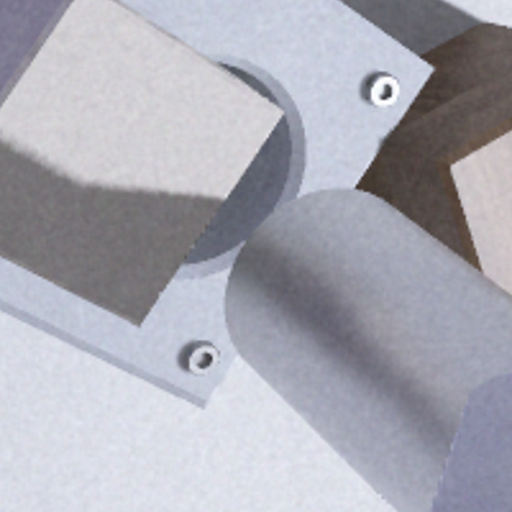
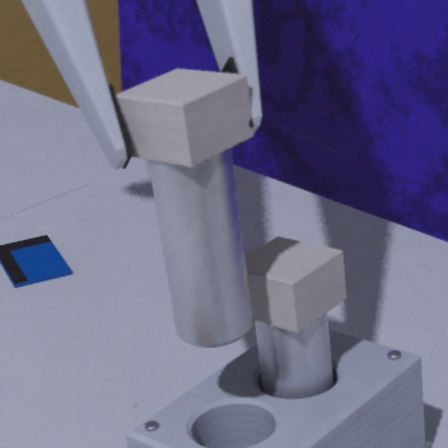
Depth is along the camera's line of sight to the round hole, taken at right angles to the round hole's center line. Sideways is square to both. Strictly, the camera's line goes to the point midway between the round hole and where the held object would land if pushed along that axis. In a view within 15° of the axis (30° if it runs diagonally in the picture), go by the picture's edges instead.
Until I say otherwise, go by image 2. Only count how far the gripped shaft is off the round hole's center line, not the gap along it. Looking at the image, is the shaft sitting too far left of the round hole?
Yes
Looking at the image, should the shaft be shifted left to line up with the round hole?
No
